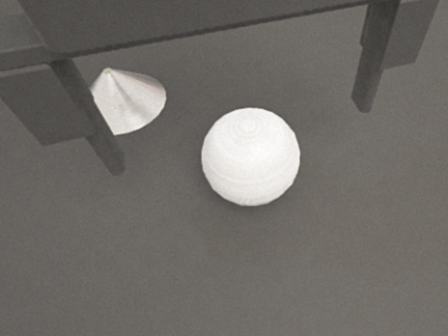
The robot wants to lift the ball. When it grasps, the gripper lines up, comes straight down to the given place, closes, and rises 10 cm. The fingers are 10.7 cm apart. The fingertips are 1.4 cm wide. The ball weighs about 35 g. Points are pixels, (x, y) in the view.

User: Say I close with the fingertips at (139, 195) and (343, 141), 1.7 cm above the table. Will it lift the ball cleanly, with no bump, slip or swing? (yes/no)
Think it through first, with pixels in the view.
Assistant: Way in: clear.
The fingers overlap it by 3.1 cm from their tips.
Width at the pads: 4.7 cm
Once gripped, the pads press on it head-on.
Weight: about 35 g
Center of mass: (251, 156), 0.1 cm horizontally from the middle of where it's gripped
The pads can hold that.
Answer: yes
